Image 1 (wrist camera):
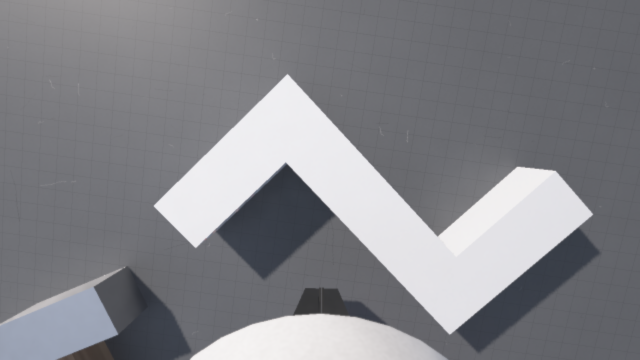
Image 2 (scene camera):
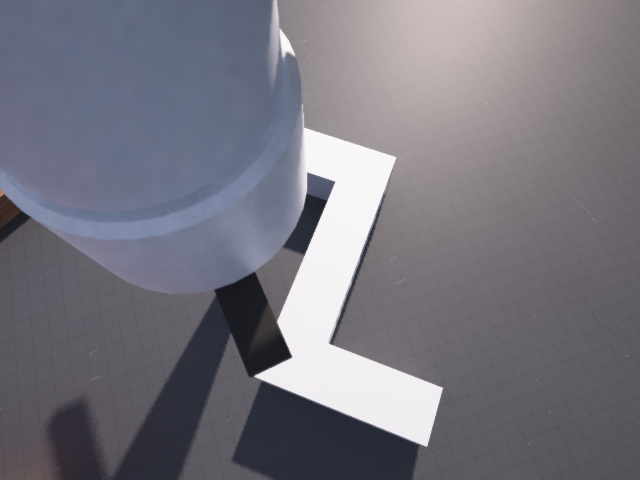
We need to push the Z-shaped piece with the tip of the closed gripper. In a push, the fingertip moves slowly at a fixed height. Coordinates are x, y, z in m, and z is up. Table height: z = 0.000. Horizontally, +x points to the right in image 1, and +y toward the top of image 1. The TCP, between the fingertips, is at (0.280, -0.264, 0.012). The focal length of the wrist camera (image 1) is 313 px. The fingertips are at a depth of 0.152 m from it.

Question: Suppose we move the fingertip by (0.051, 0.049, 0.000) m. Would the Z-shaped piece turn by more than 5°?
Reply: Yes

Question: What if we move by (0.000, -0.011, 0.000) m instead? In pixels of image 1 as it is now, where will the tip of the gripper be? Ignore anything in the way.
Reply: (321, 313)
